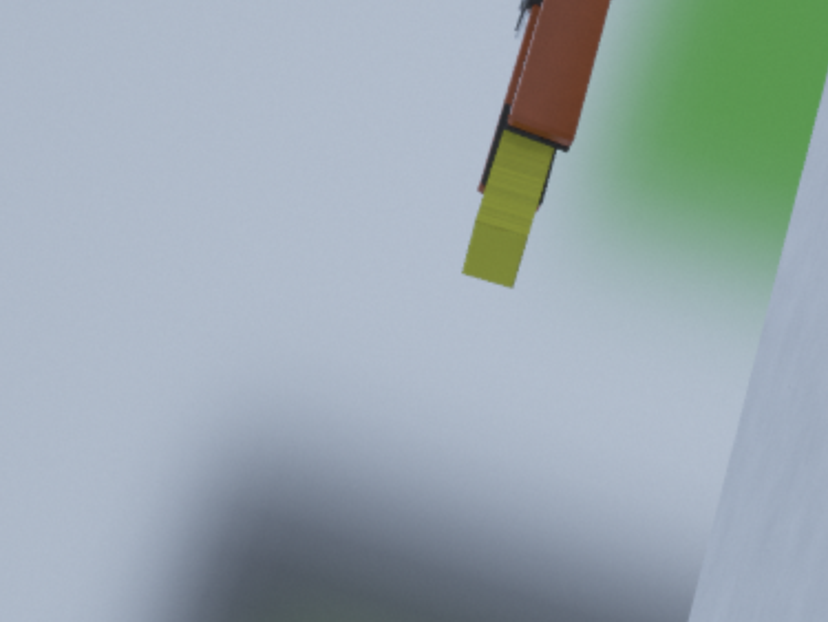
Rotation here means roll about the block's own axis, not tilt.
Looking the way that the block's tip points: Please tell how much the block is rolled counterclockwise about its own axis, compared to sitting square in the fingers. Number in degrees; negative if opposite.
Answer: -6
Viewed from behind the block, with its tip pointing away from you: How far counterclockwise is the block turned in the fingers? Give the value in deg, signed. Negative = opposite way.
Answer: -6
